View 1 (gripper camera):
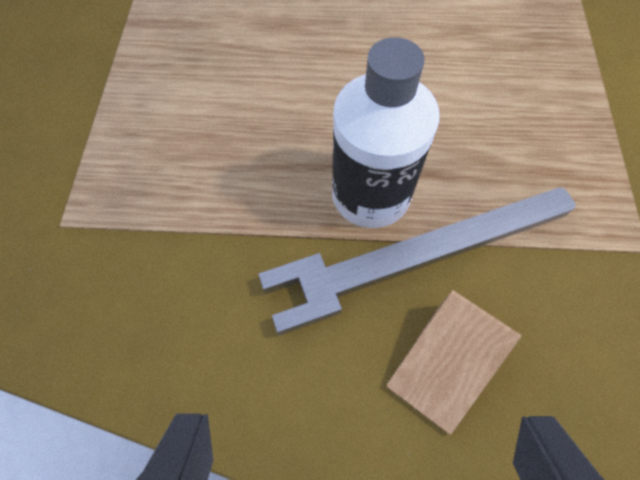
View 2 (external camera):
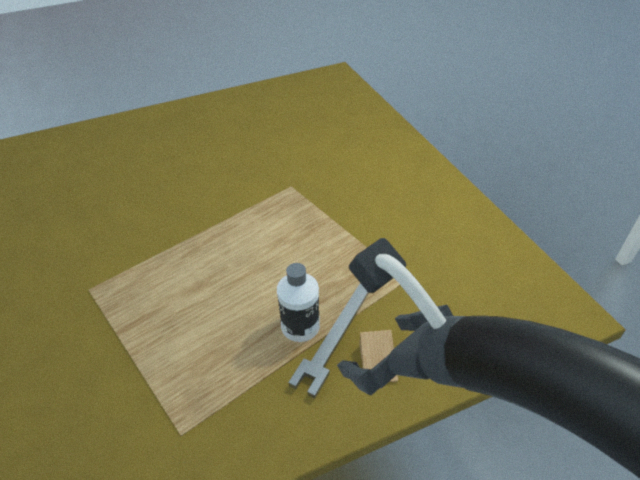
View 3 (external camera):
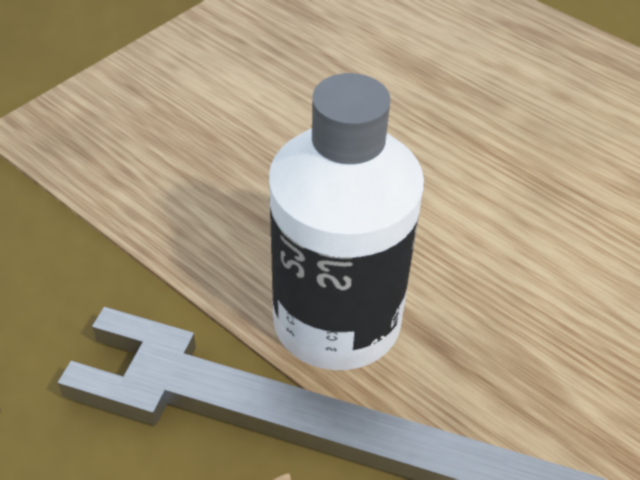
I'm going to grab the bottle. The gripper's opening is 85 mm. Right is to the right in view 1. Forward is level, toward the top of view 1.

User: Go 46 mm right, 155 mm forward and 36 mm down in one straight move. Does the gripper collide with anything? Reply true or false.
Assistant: false
